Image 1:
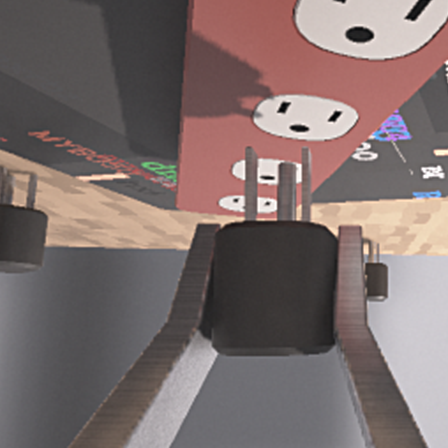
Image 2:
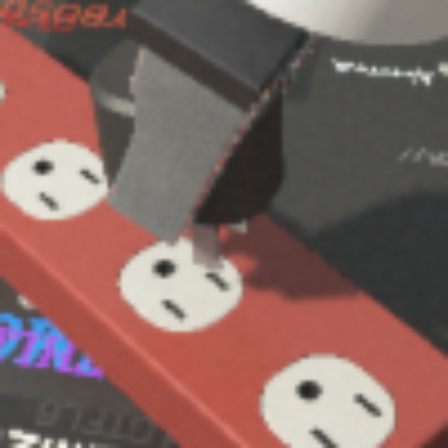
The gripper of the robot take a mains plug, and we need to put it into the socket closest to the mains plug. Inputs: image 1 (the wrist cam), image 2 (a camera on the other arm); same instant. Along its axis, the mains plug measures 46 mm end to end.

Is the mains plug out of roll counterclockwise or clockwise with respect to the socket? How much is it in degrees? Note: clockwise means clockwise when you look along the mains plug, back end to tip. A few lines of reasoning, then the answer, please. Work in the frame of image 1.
Across its tip, its midline runs from [253, 157] to [312, 156]
Matched to the socket, that would run from [253, 153] to [311, 159]
So it's rolled about 21° counterclockwise
Answer: counterclockwise, 21 deg
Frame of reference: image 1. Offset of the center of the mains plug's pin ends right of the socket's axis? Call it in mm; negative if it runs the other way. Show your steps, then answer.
Tip at [283, 156], socket at [304, 120]
Gap along the axis ≈ 10.8 mm
Pushed straight in, it lands at [285, 114]
Its miss has a component of 20.0 px left
Scale that way ≈ 4.09 px/mm
Offset = 20.0 / 4.09 = 4.9 mm
Answer: -4.9
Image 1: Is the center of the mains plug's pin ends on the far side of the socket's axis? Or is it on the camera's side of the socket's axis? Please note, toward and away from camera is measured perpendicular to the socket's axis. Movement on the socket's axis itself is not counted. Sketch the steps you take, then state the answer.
Image 1: tip at [283, 156], socket at [304, 120]
Image 2: tip at [201, 240], socket at [181, 282]
Let g be the gap along the axis, d the offset away from image 1's camera, and s the offset to the right in image 1
s ≈ -4.9 mm
In image 1 it looks 9.0 mm out along the axis: 0.92 g + 0.39 d + 0.01 s = 9.0
In image 2 it looks 4.8 mm across the axis (right is positive): -0.76 d - 0.64 s = 4.8
Solving: g = 10.8 mm, d = -2.2 mm
Answer: camera's side
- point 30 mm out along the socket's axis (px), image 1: [300, 237]
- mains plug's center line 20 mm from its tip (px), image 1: [282, 238]
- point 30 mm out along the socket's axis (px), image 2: [175, 184]
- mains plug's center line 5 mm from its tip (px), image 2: [199, 224]
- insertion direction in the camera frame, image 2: [0.07, 0.63, 0.78]
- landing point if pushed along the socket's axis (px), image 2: [202, 273]
